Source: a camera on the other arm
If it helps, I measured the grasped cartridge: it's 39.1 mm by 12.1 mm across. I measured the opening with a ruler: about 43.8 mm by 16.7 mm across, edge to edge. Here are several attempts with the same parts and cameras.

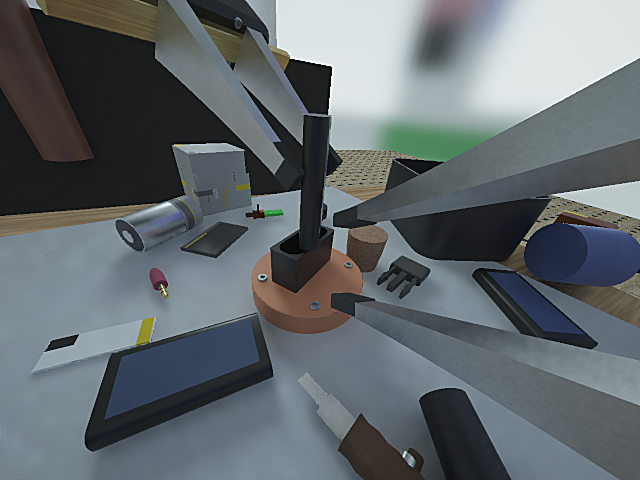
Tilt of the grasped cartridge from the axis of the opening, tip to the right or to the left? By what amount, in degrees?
0.0°
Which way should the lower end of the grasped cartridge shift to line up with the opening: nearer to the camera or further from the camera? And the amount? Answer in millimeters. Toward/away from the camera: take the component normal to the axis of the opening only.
0.9 mm nearer
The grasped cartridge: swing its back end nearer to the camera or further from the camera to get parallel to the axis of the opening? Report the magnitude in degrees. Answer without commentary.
0.0°
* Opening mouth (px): [305, 238]
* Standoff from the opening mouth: 2.4 mm

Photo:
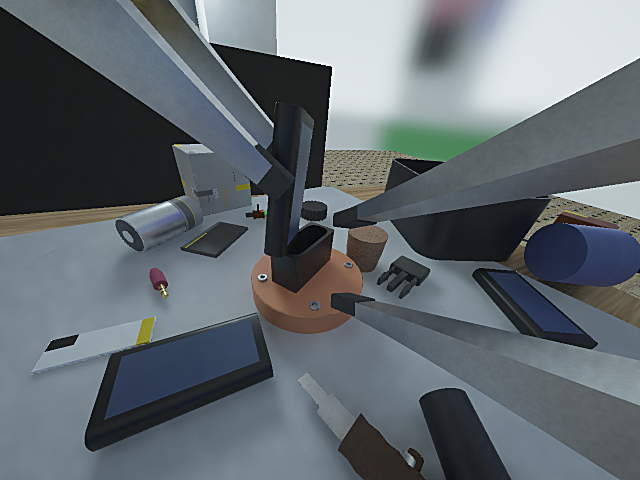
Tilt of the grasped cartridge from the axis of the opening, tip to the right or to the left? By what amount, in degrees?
5.9° left
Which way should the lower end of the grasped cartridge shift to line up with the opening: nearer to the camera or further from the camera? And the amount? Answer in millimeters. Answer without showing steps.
13.5 mm further
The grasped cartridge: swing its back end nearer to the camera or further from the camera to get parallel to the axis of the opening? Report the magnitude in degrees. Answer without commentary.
9.1° nearer
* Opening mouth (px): [305, 238]
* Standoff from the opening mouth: 3.7 mm

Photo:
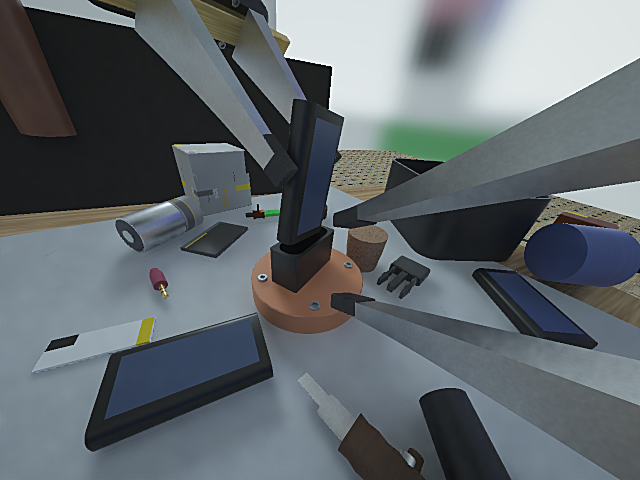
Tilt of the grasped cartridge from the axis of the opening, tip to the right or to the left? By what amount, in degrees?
6.8° left
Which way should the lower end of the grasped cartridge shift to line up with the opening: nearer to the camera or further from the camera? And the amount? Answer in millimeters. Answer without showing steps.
5.0 mm further
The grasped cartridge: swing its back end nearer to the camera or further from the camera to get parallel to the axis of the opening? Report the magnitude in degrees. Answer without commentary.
6.4° nearer
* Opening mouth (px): [305, 238]
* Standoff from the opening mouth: 5.7 mm

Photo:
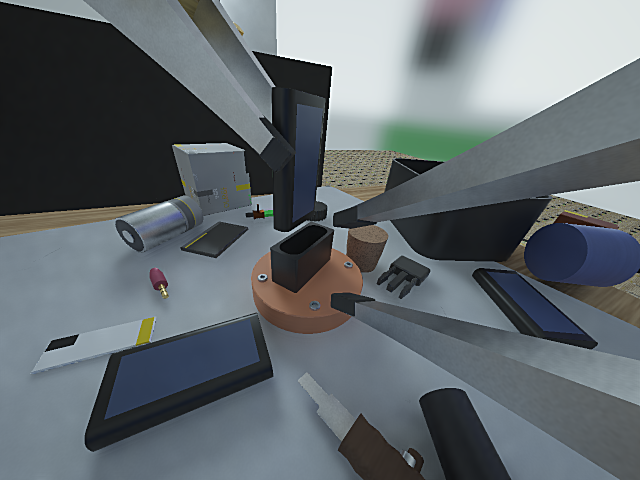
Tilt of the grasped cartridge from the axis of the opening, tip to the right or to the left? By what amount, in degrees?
1.1° left
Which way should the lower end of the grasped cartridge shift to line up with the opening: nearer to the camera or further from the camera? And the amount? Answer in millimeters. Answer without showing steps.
5.0 mm nearer
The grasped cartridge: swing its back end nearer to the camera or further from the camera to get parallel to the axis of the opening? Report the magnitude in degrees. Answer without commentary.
1.7° nearer
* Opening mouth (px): [305, 238]
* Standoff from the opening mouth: 10.7 mm

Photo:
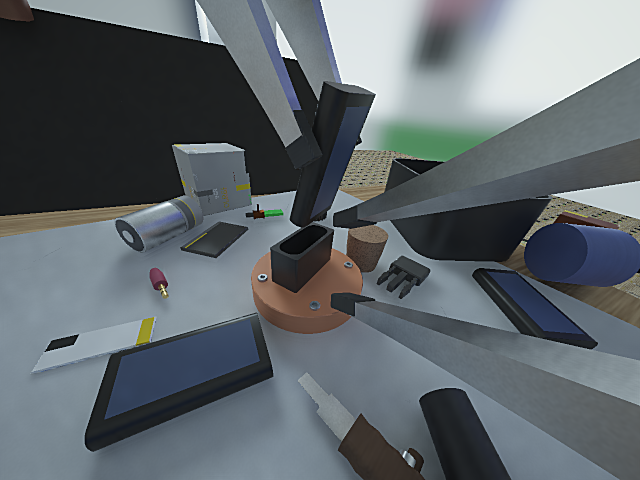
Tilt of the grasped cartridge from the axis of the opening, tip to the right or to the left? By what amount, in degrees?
11.7° left
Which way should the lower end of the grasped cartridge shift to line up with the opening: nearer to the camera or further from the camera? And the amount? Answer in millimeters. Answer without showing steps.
5.8 mm nearer
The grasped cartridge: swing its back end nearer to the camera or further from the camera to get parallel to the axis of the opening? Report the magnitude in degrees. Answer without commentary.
11.2° further
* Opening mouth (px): [305, 238]
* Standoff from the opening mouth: 16.6 mm

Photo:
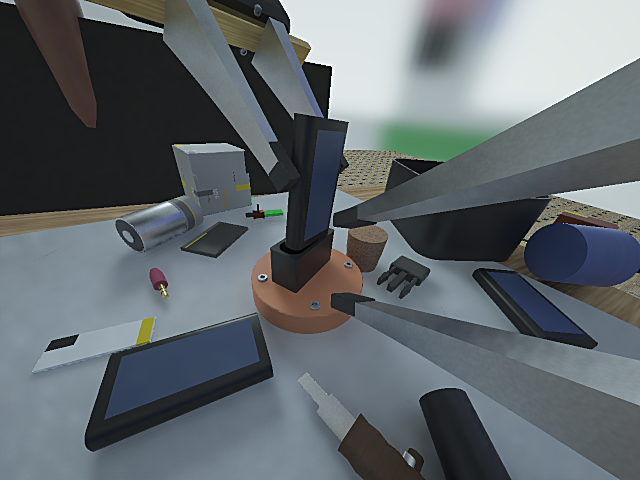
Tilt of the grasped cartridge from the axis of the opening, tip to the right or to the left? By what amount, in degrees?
3.5° left
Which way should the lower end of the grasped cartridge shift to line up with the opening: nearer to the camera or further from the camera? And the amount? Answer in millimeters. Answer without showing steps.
1.9 mm further
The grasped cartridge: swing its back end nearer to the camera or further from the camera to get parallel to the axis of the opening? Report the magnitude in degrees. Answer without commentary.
1.7° nearer
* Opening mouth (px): [305, 238]
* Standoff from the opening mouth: 1.6 mm

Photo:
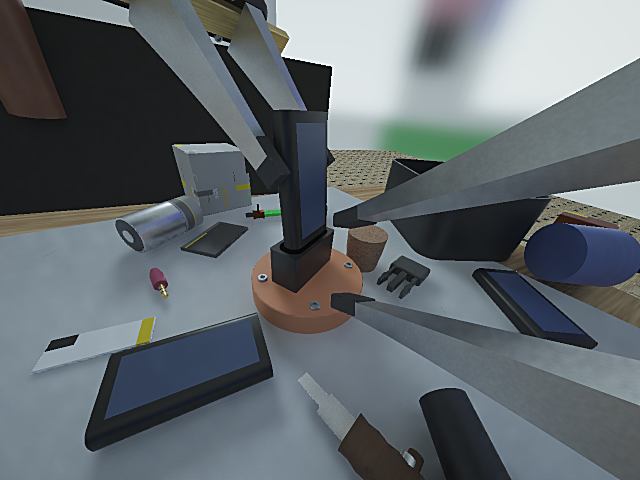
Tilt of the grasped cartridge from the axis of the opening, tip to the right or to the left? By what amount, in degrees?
5.2° right
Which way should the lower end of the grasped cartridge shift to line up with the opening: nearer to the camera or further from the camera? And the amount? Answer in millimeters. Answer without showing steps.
2.9 mm further
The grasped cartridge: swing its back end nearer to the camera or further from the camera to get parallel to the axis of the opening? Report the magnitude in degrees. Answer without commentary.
3.1° nearer
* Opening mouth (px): [305, 238]
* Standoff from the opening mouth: 3.6 mm

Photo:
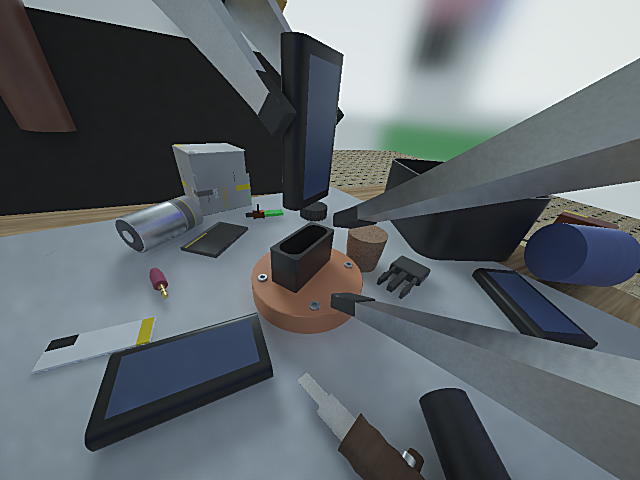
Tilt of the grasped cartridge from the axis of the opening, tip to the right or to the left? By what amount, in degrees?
0.0°
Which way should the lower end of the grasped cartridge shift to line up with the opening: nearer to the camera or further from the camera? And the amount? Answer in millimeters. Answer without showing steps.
0.0 mm
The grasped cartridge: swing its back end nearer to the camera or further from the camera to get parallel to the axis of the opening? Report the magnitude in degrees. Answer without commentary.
0.0°
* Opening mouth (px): [305, 238]
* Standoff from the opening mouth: 27.5 mm
